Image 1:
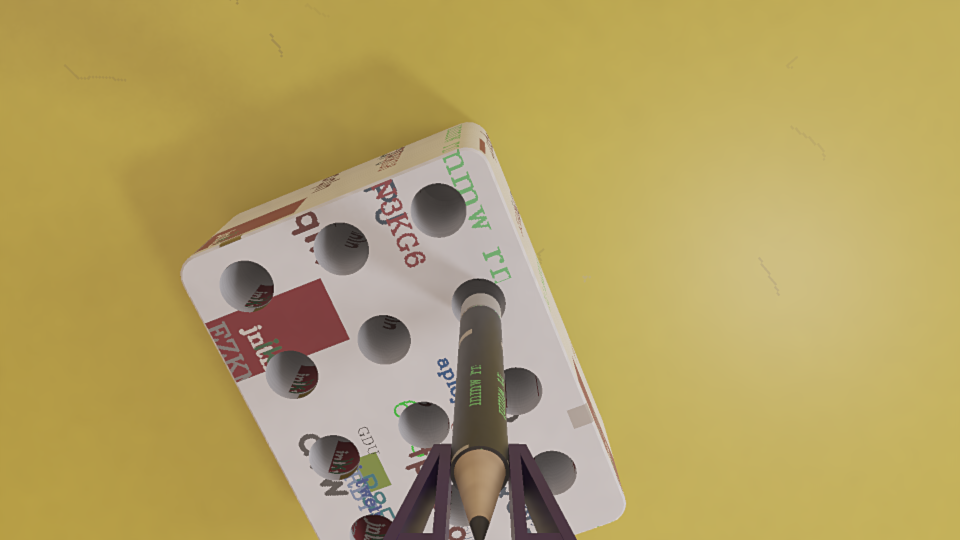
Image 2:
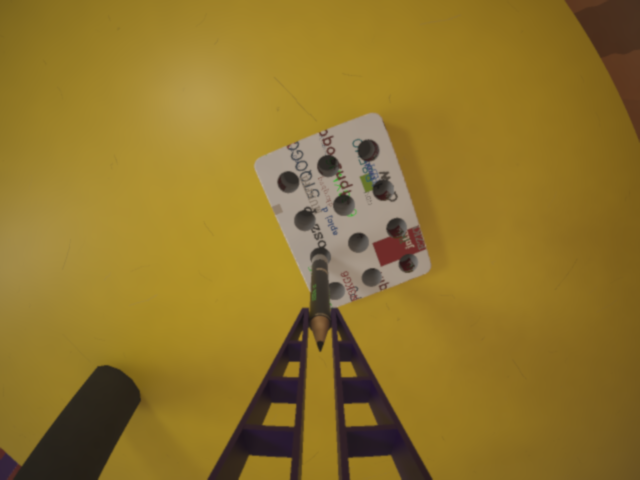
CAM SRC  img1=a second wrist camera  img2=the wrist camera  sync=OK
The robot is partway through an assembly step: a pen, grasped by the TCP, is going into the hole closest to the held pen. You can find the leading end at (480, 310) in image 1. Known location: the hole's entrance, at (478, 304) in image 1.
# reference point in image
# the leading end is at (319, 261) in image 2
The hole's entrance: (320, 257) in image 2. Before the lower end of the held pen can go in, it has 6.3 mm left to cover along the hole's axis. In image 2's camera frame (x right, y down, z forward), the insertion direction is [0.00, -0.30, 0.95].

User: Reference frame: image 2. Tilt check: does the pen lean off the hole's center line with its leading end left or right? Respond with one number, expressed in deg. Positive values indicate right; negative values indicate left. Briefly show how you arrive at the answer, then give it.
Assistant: Leading end at (319, 261)
50 mm back along its center line: (319, 294)
If it were straight, that would be at (319, 295)
The difference has a component of 0.3 px right
At about 1.9 px/mm, that's 0.3 / 1.9 = 0.2 mm
Its rear end leans asin(0.2 / 50) = 0° that way
So: 0
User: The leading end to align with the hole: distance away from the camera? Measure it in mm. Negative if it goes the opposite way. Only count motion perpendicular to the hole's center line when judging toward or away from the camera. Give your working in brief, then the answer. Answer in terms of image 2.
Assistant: Image 2: leading end at (319, 261), hole at (320, 257)
Image 1: leading end at (480, 310), hole at (478, 304)
Let g be the gap along the axis, d the offset away from image 2's camera, and s the offset to the right in image 2
s ≈ -0.6 mm
In image 2 it looks 2.6 mm out along the axis: 0.35 g + 0.94 d = 2.6
In image 1 it looks 1.7 mm out along the axis: 0.34 g - 0.94 d + 0.01 s = 1.7
Solving: g = 6.2 mm, d = 0.4 mm
So: -0.4
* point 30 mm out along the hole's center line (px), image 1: (478, 347)
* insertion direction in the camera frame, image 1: [0.00, -0.30, 0.95]
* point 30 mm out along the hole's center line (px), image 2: (320, 274)
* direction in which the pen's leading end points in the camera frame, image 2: [0.00, -0.30, 0.95]
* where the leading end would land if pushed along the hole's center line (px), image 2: (319, 257)
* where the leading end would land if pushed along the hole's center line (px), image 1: (480, 302)
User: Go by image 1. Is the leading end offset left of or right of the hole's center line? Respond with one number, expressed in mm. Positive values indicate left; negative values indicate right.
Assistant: -0.6
